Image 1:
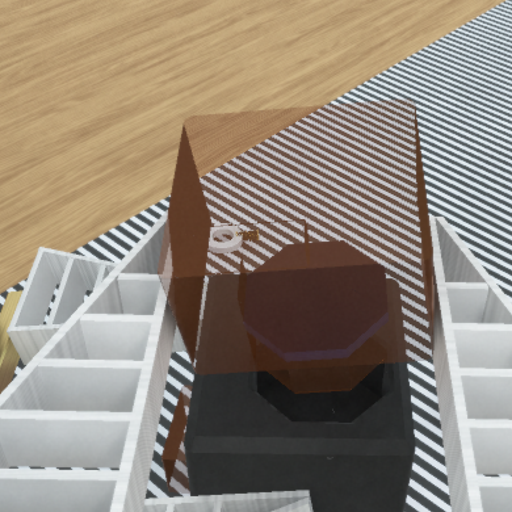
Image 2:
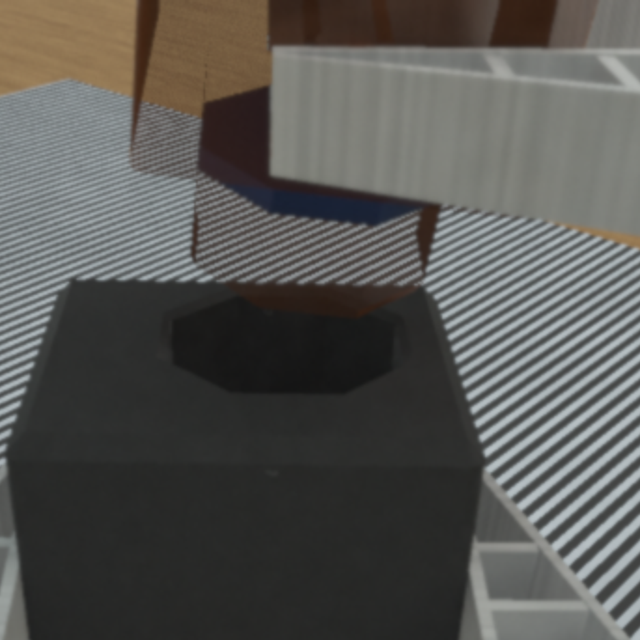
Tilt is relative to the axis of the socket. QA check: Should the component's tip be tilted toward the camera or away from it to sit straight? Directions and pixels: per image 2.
The tip should be tilted 7.6° toward the camera.
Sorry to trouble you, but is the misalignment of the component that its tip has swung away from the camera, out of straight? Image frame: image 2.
Yes
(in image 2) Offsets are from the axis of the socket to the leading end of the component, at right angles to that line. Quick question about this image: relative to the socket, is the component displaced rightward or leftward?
It's displaced rightward.
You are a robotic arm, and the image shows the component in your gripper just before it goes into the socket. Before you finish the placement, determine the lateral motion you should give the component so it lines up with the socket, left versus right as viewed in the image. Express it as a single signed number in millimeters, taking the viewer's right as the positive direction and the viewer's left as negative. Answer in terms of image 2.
-2.2 mm
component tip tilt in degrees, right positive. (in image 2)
-6.1
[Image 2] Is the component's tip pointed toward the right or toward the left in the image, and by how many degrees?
Toward the left, 6.1°
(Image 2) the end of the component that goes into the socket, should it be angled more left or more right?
right
